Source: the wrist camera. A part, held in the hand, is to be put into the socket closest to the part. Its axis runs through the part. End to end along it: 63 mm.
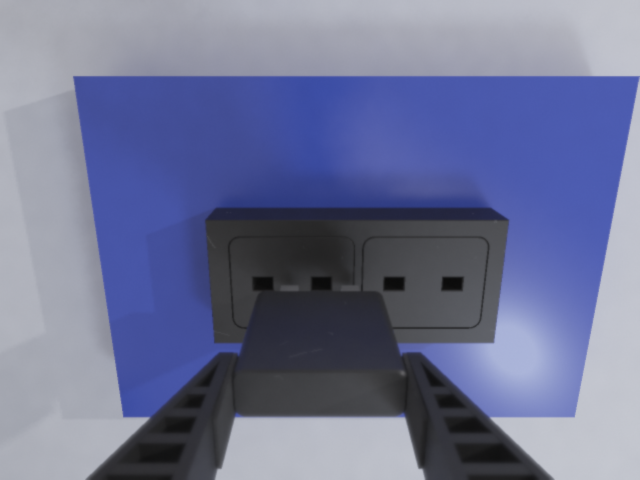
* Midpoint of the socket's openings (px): (292, 284)
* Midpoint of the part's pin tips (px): (319, 289)
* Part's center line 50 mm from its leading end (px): (319, 364)
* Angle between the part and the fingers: 1°
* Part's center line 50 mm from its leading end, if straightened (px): (319, 364)
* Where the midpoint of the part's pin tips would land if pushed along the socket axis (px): (319, 285)
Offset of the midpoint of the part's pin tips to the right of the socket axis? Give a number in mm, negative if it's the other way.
10.4
